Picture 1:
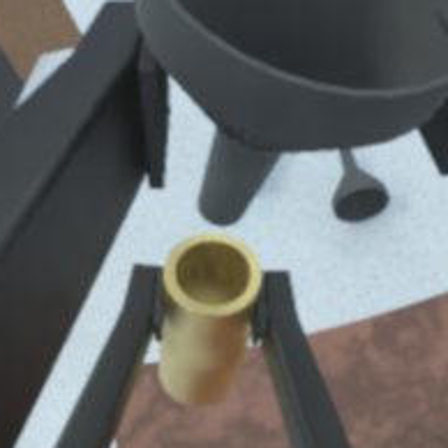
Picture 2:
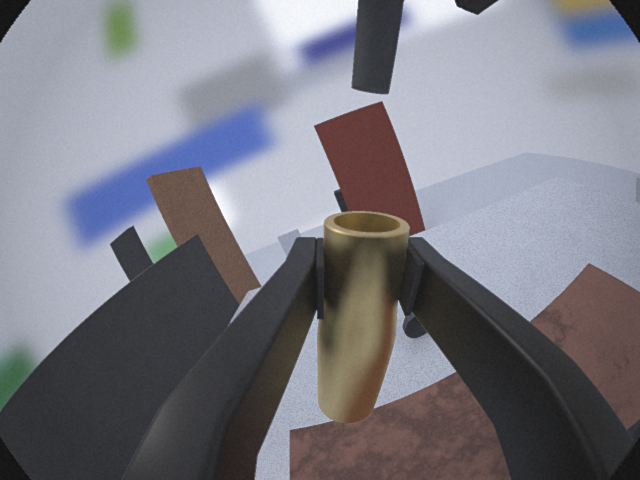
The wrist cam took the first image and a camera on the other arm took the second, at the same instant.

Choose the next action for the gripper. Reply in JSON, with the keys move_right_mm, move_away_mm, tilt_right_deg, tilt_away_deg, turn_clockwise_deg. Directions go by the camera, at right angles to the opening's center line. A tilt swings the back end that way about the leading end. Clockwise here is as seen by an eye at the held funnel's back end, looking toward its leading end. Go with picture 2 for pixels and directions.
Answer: {"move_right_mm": 0.0, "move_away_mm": 3.9, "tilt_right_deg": -8, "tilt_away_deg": 6, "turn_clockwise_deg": 0}
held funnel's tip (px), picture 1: [221, 205]
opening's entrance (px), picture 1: [213, 272]
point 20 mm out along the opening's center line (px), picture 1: [218, 239]
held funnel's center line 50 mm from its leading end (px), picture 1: [279, 67]
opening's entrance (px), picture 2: [366, 221]
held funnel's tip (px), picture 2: [370, 90]
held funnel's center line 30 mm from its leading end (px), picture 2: [380, 6]
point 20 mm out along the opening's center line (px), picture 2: [369, 160]
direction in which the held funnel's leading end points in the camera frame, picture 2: [-0.11, 0.87, 0.48]
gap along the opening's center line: 42 mm
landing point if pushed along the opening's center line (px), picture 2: [366, 224]
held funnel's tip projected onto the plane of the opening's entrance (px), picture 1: [210, 283]

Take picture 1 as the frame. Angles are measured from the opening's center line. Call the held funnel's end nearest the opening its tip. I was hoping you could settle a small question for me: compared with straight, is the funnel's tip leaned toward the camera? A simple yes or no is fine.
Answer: No
